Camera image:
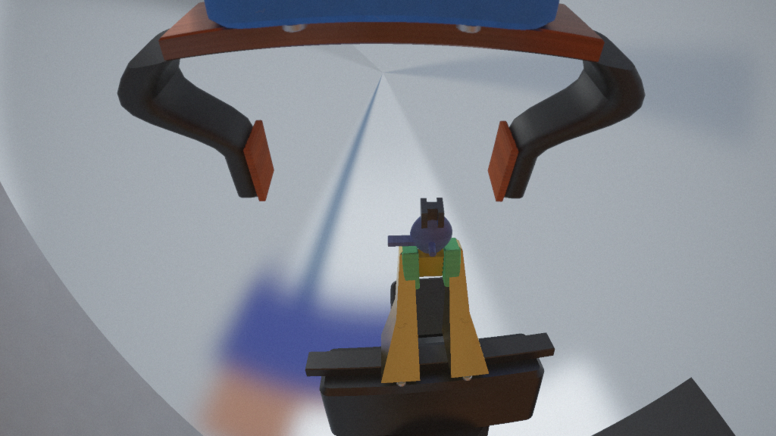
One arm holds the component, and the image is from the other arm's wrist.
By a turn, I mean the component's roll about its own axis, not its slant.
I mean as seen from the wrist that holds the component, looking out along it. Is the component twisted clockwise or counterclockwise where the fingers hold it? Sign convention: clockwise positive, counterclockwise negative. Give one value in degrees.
-3.1
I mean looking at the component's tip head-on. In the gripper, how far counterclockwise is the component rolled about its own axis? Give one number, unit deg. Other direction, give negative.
-3.1
